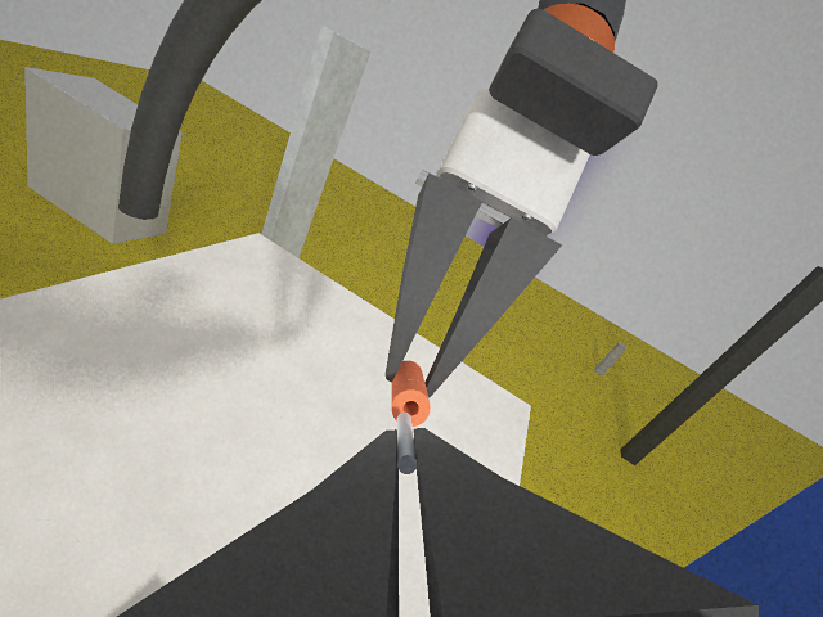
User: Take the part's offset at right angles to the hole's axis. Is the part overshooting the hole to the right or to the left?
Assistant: left
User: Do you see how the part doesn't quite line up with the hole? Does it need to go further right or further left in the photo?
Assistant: It needs to go further right.
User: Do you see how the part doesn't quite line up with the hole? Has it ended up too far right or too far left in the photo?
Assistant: It's ended up too far left.
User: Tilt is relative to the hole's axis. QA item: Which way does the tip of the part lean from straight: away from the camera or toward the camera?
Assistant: The tip leans 8° away from the camera.
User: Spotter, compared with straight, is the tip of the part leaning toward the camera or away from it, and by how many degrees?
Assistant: Away from the camera, 8°
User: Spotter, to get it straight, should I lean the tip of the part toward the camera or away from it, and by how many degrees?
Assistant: Toward the camera, 8°
